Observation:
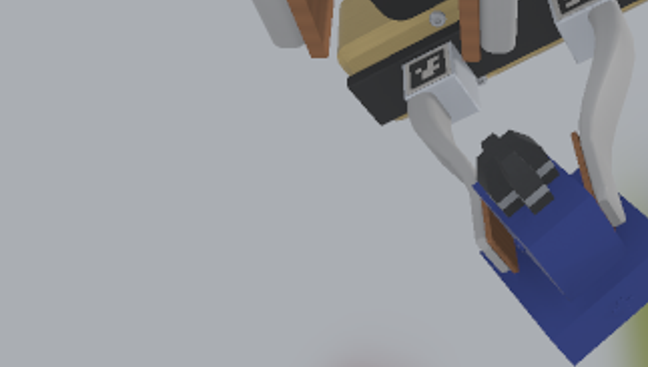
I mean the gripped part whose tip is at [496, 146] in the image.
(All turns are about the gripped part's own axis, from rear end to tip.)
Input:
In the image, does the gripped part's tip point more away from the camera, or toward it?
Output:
Toward
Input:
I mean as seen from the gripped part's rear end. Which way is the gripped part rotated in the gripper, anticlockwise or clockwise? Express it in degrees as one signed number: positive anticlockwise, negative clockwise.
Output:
-24.1
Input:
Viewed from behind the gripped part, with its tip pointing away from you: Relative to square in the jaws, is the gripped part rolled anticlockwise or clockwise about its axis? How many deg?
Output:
Clockwise, 24.1°
